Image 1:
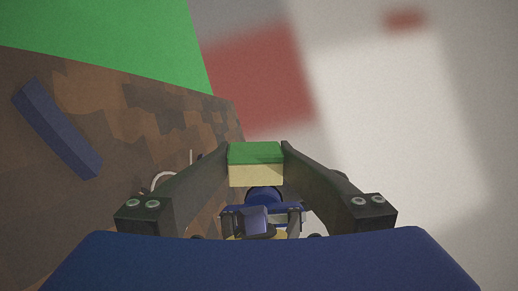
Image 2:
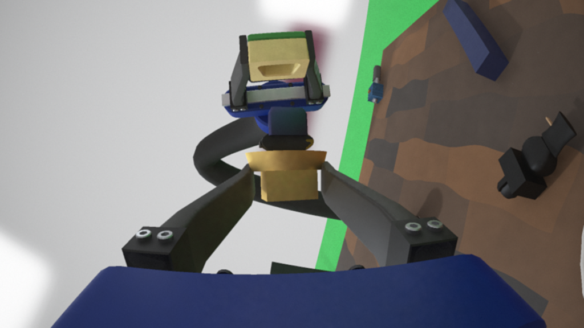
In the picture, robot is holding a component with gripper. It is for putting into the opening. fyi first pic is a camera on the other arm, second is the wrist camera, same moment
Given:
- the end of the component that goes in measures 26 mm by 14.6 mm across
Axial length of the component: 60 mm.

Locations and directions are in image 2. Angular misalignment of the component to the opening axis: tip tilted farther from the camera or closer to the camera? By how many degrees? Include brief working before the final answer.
If it were straight, the component would be seen about 70° from end-on
It's seen about 76° from end-on
Its back end leans 76 - 70 = 6° farther from the camera, so its tip points closer to the camera
Answer: 6° closer
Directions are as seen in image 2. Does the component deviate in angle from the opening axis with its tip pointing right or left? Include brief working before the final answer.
Tip at (285, 109)
50 mm back along its center line: (288, 183)
If it were straight, that would be at (294, 182)
The difference has a component of 6.1 px left
At about 1.54 px/mm, that's 6.1 / 1.54 = 4.0 mm
Its back end leans asin(4.0 / 50) = 5° that way, so its tip points right
Answer: right
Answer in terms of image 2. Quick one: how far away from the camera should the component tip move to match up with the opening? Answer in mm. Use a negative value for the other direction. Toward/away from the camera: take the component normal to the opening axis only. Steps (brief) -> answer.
Tip at (285, 109), opening at (278, 70)
Gap along the axis ≈ 26.2 mm
Pushed straight in, it lands at (281, 74)
Its miss has a component of 4.7 px farther from the camera
Scale that way ≈ 0.65 px/mm
Offset = 4.7 / 0.65 = 7.2 mm
Answer: -7.2
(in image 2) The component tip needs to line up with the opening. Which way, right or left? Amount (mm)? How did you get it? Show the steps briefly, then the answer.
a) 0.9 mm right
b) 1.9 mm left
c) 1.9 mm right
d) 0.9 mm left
Tip at (285, 109), opening at (278, 70)
Gap along the axis ≈ 26.2 mm
Pushed straight in, it lands at (281, 74)
Its miss has a component of 2.7 px right
Scale that way ≈ 1.45 px/mm
Offset = 2.7 / 1.45 = 1.9 mm
Answer: b
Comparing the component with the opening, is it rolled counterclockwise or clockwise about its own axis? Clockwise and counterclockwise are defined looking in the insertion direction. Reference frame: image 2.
clockwise
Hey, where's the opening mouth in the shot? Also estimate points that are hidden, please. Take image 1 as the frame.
(255, 176)
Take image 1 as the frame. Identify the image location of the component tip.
(252, 210)
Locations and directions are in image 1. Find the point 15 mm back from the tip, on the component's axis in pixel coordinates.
(254, 225)
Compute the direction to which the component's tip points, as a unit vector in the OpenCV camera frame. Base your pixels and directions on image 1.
[-0.08, -0.96, -0.27]
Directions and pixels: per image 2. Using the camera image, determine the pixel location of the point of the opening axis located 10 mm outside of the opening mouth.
(280, 83)
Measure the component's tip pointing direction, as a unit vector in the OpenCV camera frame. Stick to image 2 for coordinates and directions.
[-0.03, -1.00, 0.04]
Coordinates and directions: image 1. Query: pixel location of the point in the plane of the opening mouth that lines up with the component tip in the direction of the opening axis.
(252, 181)
